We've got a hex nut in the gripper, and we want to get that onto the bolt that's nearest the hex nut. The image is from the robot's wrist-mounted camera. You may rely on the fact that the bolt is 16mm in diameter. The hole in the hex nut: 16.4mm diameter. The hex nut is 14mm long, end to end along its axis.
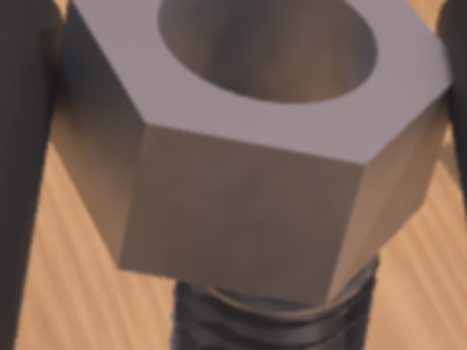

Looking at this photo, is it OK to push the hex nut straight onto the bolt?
No. Swing the hex nut's back end 6.2° left and 3.9° toward the camera, pivoting on its leading end. Move the hex nut 3.8 mm right and 2.9 mm toward the camera. Then guide it straight on.
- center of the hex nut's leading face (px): (235, 172)
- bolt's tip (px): (279, 229)
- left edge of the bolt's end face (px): (186, 220)
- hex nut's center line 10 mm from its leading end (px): (259, 70)
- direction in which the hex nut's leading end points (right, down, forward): [-0.19, 0.85, 0.50]
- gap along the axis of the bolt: 2.7 mm
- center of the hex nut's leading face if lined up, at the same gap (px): (282, 205)
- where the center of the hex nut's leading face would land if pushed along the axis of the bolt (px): (233, 197)
